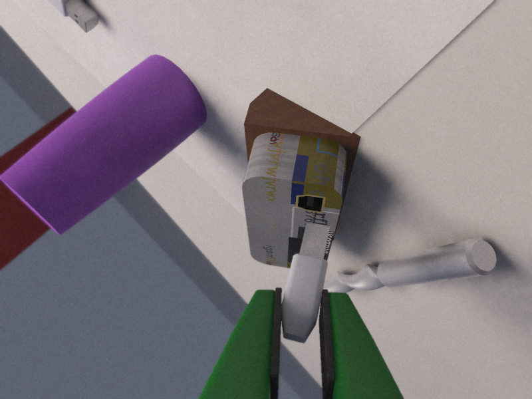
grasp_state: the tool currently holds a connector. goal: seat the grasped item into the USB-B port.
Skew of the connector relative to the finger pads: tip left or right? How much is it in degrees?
right, 11°
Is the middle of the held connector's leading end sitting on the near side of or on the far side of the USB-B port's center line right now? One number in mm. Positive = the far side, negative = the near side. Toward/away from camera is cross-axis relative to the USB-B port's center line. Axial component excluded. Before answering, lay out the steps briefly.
Tip at (317, 229), USB-B port at (310, 203)
Gap along the axis ≈ 8.4 mm
Pushed straight in, it lands at (320, 207)
Its miss has a component of 2.3 px to the far side
Scale that way ≈ 1.61 px/mm
Offset = 2.3 / 1.61 = 1.4 mm
Answer: 1.4
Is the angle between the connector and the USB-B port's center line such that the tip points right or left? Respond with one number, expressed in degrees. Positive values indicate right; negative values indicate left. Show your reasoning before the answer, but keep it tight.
Tip at (317, 229)
30 mm back along its center line: (297, 321)
If it were straight, that would be at (304, 322)
The difference has a component of 7.2 px left
At about 3.59 px/mm, that's 7.2 / 3.59 = 2.0 mm
Its rear end leans asin(2.0 / 30) = 4° that way, so its tip points right
Answer: 4
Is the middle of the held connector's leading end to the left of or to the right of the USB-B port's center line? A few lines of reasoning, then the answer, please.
Tip at (317, 229), USB-B port at (310, 203)
Gap along the axis ≈ 8.4 mm
Pushed straight in, it lands at (320, 207)
Its miss has a component of 10.8 px right
Scale that way ≈ 3.07 px/mm
Offset = 10.8 / 3.07 = 3.5 mm
Answer: right
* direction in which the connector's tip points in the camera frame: [0.25, -0.83, 0.49]
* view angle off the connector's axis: 63°
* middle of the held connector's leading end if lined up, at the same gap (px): (306, 225)
